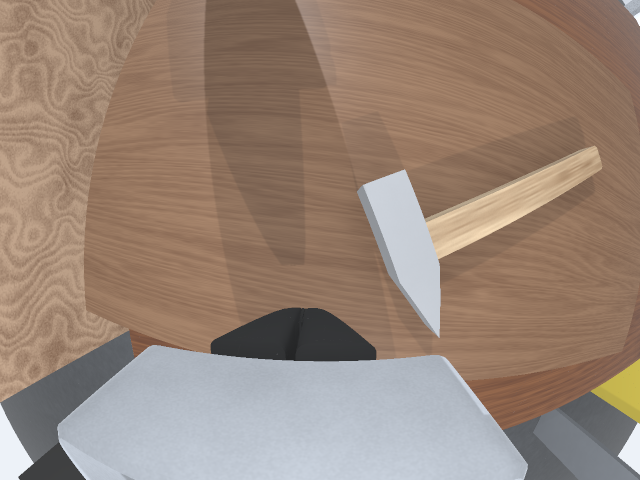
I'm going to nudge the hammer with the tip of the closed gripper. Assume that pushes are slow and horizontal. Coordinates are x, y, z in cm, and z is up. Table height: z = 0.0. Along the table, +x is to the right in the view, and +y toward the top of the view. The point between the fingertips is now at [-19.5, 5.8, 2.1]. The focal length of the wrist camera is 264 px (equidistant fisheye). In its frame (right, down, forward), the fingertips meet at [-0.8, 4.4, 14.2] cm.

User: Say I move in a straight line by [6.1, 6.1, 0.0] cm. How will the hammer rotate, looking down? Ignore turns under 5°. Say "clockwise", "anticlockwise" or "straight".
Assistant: clockwise

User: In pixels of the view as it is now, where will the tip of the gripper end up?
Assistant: [415, 209]

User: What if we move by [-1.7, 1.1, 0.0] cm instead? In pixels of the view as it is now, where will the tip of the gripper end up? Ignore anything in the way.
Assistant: [274, 300]
